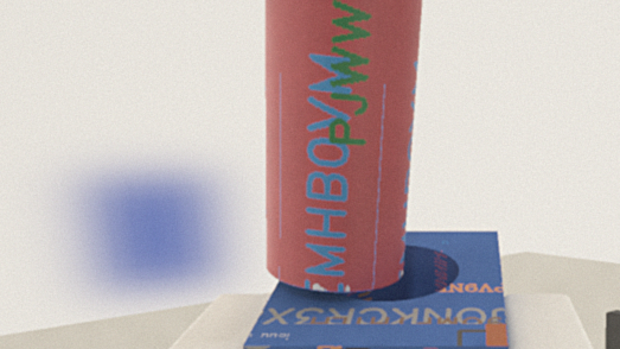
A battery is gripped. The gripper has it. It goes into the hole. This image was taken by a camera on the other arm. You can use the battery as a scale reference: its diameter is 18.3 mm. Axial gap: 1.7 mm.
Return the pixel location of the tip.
(335, 269)
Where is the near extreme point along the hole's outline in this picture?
(396, 301)
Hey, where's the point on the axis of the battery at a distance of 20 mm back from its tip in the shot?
(340, 119)
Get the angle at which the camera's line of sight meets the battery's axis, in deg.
70
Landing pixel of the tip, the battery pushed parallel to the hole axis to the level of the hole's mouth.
(336, 281)
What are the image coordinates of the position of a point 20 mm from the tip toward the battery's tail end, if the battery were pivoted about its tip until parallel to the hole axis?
(321, 121)
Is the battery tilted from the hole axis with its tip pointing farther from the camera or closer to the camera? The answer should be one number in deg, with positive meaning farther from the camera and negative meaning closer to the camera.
-5
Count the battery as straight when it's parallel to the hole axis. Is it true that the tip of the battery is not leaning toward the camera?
No
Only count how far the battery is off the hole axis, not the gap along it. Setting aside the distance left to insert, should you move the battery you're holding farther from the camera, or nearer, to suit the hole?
Farther
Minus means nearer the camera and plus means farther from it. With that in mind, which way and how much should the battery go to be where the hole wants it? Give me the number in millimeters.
+2.3 mm
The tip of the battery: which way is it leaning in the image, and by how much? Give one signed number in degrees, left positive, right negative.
7°
